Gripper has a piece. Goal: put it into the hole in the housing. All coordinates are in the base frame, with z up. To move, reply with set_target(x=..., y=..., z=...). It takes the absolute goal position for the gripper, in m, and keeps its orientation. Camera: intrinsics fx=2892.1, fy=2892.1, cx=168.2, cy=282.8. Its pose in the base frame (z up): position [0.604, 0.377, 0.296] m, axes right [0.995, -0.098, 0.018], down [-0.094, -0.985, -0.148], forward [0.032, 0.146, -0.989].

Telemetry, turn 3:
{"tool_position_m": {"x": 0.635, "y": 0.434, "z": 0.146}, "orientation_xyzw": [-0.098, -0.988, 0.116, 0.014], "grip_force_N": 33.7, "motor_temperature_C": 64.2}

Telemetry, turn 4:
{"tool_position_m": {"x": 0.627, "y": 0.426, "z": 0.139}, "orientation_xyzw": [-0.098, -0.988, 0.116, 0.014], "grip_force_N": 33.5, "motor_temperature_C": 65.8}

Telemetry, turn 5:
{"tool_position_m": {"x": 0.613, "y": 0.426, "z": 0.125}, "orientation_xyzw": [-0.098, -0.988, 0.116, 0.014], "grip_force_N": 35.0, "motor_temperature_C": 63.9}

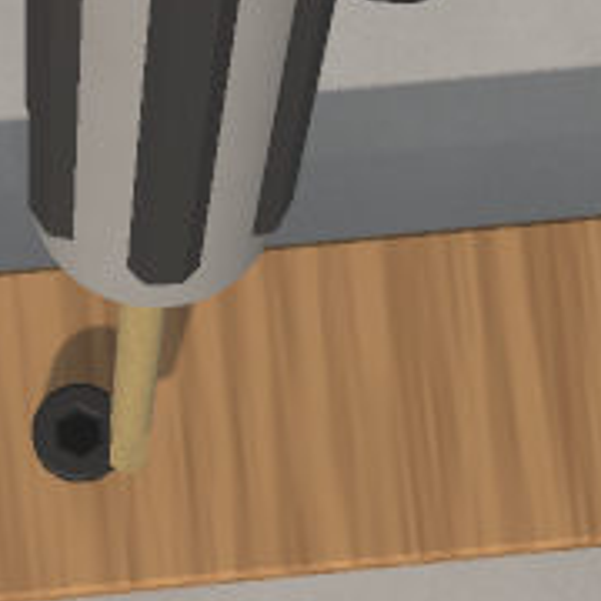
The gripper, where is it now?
{"x": 0.613, "y": 0.426, "z": 0.125}
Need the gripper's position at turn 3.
{"x": 0.635, "y": 0.434, "z": 0.146}
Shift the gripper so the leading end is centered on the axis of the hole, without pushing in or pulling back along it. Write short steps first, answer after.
Now at {"x": 0.613, "y": 0.426, "z": 0.125}
Move by {"x": -0.004, "y": 0.003, "z": 0.000}
x: 0.613 - 0.004 = 0.609
y: 0.426 + 0.003 = 0.429
z: 0.125 + 0.000 = 0.125
Final answer: set_target(x=0.609, y=0.429, z=0.125)
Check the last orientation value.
[-0.098, -0.988, 0.116, 0.014]
